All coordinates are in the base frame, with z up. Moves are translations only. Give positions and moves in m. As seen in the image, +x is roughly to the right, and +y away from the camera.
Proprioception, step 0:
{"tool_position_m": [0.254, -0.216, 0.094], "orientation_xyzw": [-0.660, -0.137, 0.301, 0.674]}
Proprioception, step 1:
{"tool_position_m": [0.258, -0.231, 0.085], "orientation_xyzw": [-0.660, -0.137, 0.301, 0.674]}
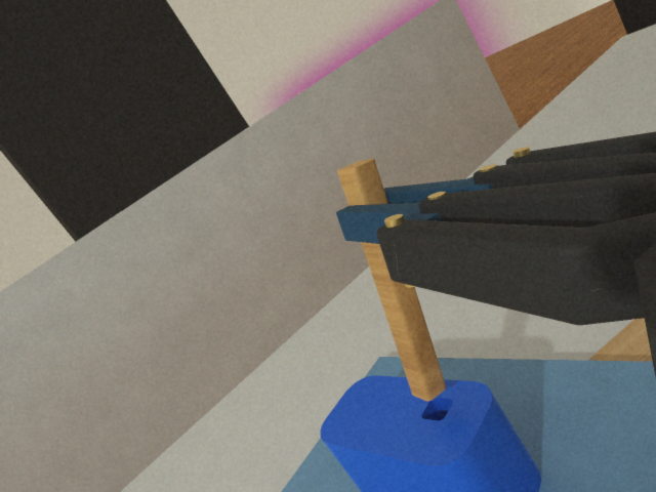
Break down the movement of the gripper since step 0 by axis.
[0.004, -0.015, -0.009]
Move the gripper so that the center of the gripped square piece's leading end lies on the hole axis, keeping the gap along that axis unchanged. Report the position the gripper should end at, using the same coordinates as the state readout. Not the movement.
[0.257, -0.230, 0.085]
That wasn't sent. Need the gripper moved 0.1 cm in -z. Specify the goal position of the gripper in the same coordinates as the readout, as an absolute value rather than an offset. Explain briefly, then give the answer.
Now at [0.258, -0.231, 0.085]
Move by [0.000, 0.000, -0.001]
x: 0.258 + 0.000 = 0.258
y: -0.231 + 0.000 = -0.231
z: 0.085 - 0.001 = 0.084
Answer: [0.258, -0.231, 0.084]
